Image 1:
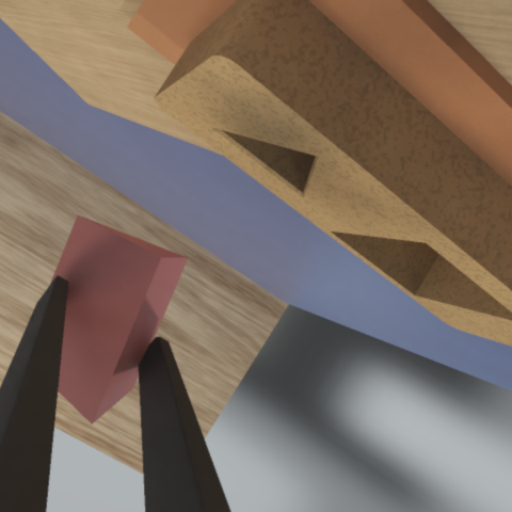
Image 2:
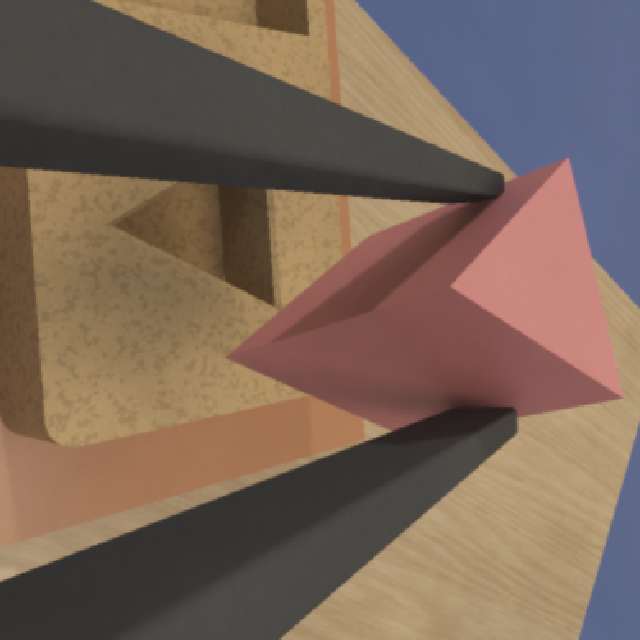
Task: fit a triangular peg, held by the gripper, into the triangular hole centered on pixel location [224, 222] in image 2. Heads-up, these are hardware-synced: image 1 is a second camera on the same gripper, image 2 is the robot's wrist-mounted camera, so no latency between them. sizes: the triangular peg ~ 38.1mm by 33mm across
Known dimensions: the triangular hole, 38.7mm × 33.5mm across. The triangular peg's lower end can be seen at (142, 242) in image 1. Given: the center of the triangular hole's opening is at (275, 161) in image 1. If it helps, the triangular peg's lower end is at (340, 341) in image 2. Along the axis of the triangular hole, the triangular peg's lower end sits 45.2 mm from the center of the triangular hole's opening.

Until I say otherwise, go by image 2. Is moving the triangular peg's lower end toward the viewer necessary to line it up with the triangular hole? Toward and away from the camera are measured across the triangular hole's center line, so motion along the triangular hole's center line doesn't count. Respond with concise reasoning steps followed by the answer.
Image 2: leading end at (340, 341), triangular hole at (224, 222)
Image 1: leading end at (142, 242), triangular hole at (275, 161)
Let g be the gap along the axis, d the offset away from image 2's camera, and s the offset downward in image 2
s ≈ 24.0 mm
In image 2 it looks 15.0 mm out along the axis: 0.49 g + 0.86 d - 0.12 s = 15.0
In image 1 it looks 38.7 mm out along the axis: 0.95 g + 0.28 d - 0.12 s = 38.7
Solving: g = 45.2 mm, d = -5.0 mm
=> no
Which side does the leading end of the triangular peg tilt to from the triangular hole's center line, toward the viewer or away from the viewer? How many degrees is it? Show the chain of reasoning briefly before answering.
If it were straight, the triangular peg would be seen about 37° from end-on
It's seen about 40° from end-on
Its rear end leans 40 - 37 = 3° away from the viewer, so its leading end points toward the viewer
=> toward, 3°
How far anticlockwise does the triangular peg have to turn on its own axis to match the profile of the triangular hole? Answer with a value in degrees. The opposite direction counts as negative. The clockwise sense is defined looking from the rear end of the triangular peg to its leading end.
1
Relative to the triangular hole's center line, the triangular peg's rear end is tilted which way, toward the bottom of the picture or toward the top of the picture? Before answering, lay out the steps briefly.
Leading end at (340, 341)
30 mm back along its center line: (466, 304)
If it were straight, that would be at (462, 345)
The difference has a component of 40.1 px toward the top of the picture
At about 6.57 px/mm, that's 40.1 / 6.57 = 6.1 mm
Its rear end leans asin(6.1 / 30) = 12° that way, so its leading end points toward the bottom of the picture
=> up
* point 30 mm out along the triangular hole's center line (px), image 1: (225, 241)
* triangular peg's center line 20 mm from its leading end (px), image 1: (116, 305)
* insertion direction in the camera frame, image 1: [0.54, -0.84, 0.04]
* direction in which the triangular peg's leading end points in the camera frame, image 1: [0.38, -0.92, -0.09]
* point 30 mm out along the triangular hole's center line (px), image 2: (307, 211)
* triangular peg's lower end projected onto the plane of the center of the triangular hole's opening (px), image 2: (206, 337)
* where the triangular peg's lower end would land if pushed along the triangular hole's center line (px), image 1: (225, 113)
